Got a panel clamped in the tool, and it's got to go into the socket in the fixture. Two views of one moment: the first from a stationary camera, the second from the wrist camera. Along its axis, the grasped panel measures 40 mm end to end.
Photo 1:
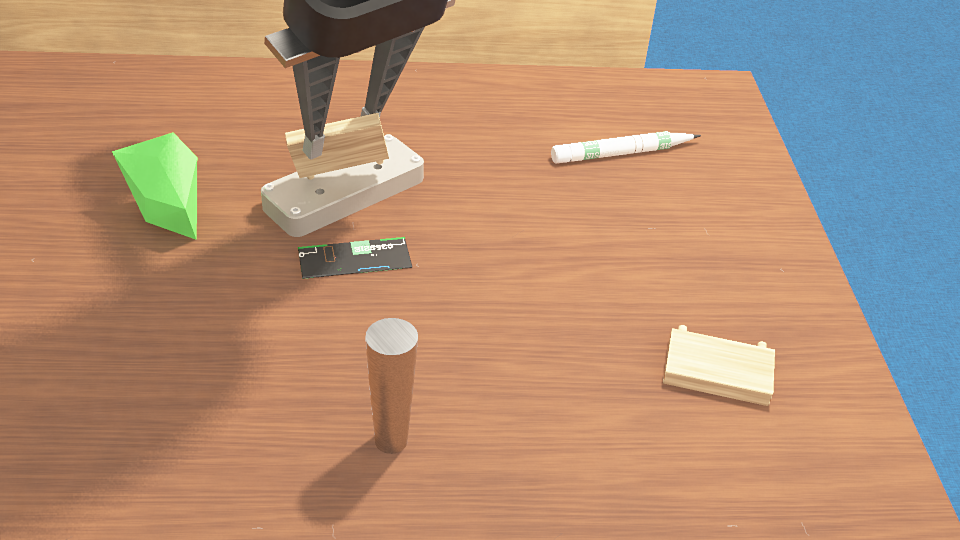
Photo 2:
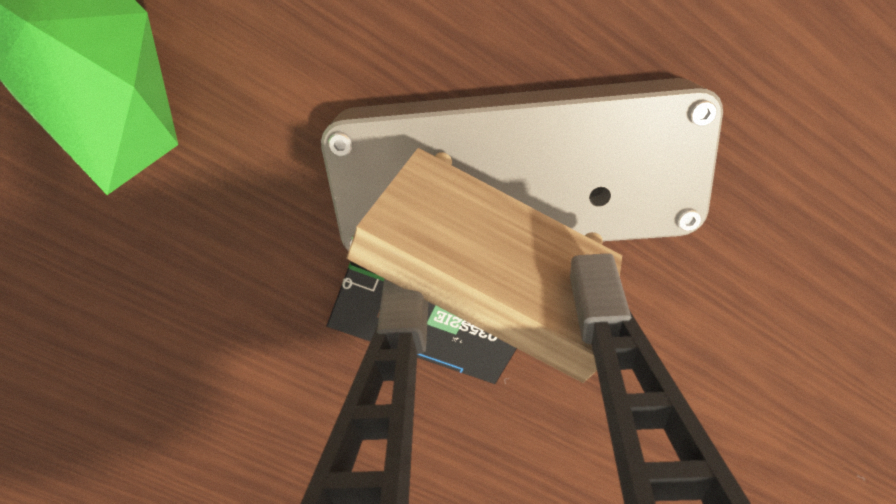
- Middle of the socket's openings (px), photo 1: (349,178)
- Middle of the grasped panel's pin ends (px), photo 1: (345,169)
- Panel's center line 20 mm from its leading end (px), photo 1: (339,149)
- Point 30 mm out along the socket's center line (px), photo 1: (348,137)
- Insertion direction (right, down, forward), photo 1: [-0.06, 0.75, 0.66]
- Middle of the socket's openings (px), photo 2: (518,202)
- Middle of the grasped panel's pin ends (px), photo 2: (518,199)
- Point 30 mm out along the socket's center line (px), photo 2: (530,258)
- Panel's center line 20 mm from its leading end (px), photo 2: (498,247)
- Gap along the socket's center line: 5.2 mm
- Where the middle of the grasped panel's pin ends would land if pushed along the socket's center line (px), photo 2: (516,191)
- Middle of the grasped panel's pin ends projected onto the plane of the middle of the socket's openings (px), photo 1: (345,176)
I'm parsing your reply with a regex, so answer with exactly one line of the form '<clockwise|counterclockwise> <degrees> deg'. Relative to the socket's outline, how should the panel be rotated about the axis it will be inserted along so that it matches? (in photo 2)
counterclockwise 28.6 deg
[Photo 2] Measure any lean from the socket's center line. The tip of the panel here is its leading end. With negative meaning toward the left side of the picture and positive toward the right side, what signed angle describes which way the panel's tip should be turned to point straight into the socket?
-19.4°
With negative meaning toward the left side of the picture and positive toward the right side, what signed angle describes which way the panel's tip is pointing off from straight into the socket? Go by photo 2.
+19.4°
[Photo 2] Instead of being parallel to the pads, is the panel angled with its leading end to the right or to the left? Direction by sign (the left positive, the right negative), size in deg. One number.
-17.1
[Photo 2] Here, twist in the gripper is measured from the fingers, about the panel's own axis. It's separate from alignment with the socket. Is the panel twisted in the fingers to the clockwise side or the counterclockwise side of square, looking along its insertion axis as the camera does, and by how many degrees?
the clockwise side, 27.7 degrees
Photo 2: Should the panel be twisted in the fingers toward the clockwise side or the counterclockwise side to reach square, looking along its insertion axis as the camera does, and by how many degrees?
the counterclockwise side, 27.7 degrees
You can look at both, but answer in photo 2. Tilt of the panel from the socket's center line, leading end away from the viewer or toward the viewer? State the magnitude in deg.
6.6 deg toward
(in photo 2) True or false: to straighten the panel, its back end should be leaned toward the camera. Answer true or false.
true
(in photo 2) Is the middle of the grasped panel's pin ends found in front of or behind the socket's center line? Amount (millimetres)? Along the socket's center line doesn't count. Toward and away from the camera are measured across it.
3.3 mm in front
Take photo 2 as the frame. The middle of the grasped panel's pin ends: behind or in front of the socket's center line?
In front
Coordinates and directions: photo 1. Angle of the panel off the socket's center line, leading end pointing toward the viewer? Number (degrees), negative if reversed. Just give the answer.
-18.2
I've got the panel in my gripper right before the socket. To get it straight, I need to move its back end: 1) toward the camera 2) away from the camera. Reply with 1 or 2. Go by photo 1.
2
